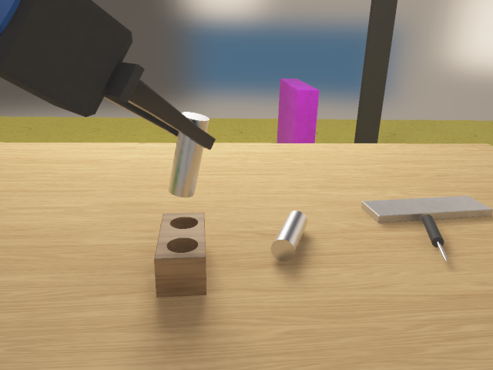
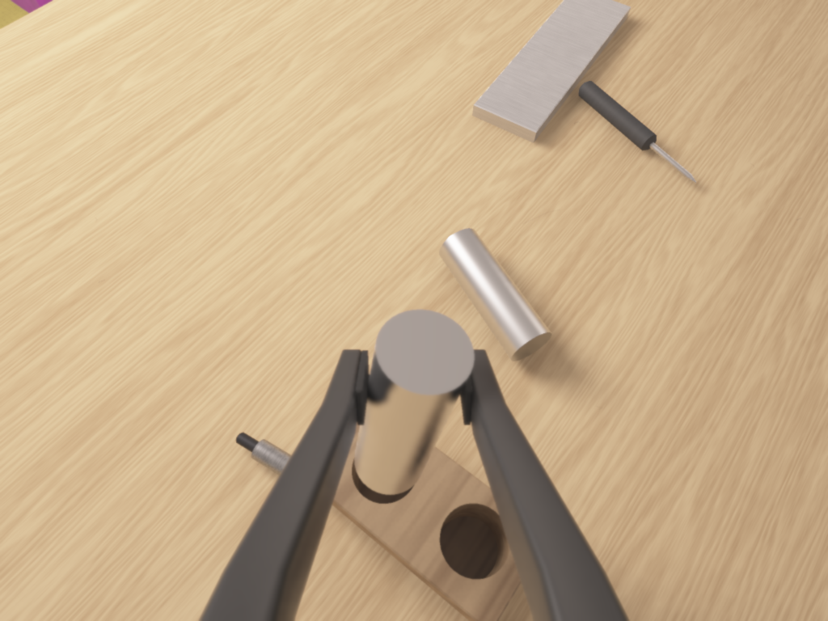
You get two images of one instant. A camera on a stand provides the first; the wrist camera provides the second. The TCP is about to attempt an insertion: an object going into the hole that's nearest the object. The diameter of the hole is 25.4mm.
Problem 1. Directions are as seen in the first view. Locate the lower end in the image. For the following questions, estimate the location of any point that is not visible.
(181, 191)
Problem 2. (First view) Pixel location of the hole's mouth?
(184, 222)
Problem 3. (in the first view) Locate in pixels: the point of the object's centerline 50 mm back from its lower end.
(191, 137)
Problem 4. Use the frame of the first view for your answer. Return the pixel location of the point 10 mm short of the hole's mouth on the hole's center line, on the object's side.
(183, 212)
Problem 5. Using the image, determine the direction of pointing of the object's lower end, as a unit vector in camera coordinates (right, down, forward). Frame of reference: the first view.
[-0.23, 0.90, 0.36]
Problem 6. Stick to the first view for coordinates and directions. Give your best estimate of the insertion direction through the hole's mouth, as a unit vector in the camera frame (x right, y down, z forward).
[-0.02, 0.94, 0.35]
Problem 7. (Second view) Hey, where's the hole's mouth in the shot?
(384, 469)
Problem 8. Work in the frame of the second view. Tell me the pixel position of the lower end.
(389, 459)
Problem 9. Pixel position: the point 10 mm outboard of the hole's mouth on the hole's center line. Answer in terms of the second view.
(383, 463)
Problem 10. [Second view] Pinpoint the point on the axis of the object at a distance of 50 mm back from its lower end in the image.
(413, 387)
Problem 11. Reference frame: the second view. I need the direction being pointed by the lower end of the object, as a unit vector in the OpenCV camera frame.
[-0.16, 0.58, 0.80]
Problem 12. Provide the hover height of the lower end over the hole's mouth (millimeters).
32.2 mm
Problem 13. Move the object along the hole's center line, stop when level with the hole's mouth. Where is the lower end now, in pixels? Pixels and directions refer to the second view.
(392, 479)
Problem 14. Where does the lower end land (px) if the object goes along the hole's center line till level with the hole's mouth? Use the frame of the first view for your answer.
(182, 225)
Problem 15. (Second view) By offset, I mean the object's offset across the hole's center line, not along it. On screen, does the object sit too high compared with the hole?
No
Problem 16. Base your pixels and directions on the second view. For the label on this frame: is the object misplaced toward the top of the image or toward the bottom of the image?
Bottom
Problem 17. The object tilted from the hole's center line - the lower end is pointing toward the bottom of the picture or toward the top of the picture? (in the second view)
Down
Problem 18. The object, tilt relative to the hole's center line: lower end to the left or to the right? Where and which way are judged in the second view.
Left
